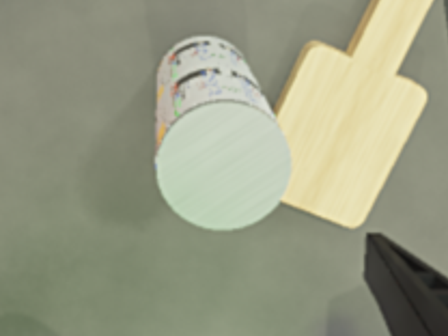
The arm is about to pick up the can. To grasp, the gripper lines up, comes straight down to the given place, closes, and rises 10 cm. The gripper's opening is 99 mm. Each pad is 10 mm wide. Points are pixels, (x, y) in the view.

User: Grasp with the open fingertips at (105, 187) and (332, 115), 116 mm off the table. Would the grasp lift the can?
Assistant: Yes
